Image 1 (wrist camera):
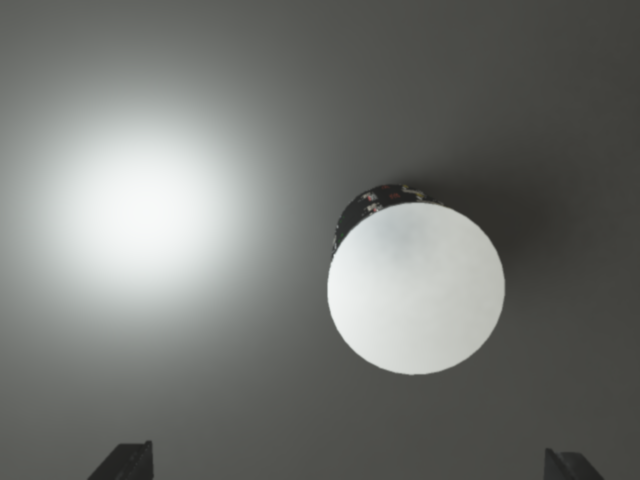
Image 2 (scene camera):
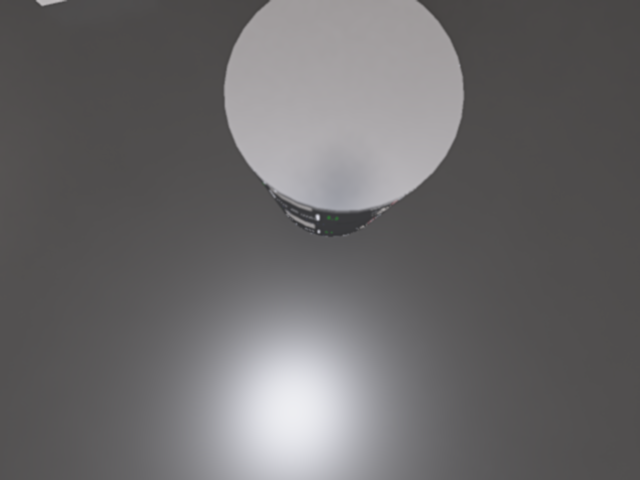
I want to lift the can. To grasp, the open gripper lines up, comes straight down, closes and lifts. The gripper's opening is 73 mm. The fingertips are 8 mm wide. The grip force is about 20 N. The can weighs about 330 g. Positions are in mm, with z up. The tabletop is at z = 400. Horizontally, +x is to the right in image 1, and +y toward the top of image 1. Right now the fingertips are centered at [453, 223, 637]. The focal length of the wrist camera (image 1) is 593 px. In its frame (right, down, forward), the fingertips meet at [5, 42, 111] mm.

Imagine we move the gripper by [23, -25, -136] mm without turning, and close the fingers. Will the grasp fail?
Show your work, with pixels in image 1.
Open fingertips: [314, 348] and [489, 350]
Their height above the table: 101 mm
Way in: clear.
The fingers overlap it by 21 mm from their tips.
They only catch its edge, so the first finger pushes it aside.
Answer: Yes

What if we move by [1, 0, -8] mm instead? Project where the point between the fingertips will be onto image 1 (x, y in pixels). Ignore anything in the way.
[349, 441]

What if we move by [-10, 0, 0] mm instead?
[293, 461]

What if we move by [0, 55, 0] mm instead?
[347, 166]
